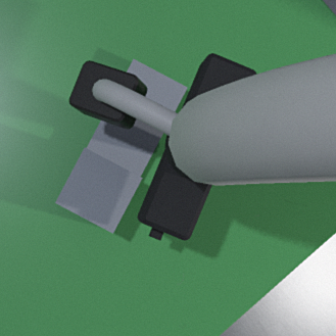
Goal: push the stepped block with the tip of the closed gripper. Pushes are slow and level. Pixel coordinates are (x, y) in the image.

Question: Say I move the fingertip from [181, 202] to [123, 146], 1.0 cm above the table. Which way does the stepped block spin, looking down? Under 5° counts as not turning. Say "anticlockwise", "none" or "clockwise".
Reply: anticlockwise
